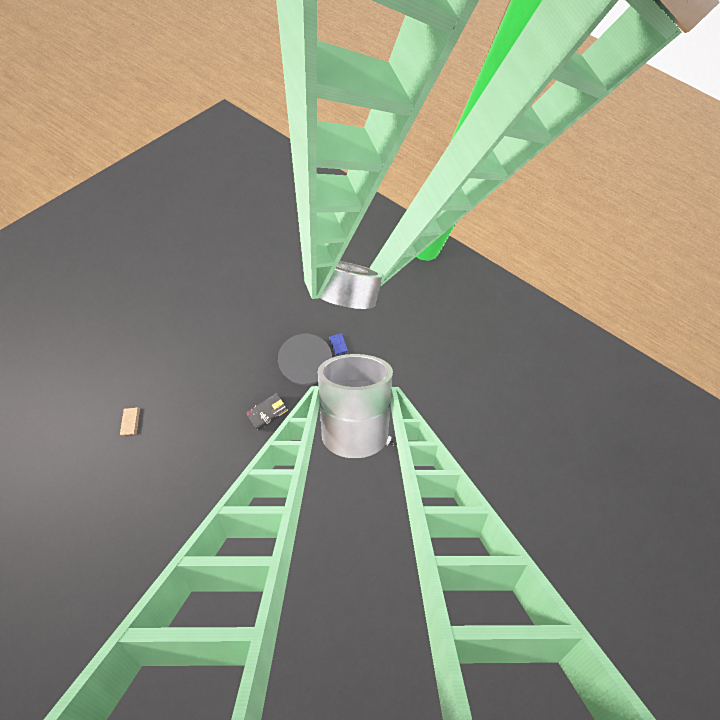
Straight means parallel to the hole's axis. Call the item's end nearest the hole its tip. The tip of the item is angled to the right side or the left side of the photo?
It is angled to the left side.
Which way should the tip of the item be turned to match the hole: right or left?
Right
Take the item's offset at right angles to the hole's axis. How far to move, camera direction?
16.4 mm toward the camera.
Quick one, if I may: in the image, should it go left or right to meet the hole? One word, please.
right
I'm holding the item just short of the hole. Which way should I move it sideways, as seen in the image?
Right.
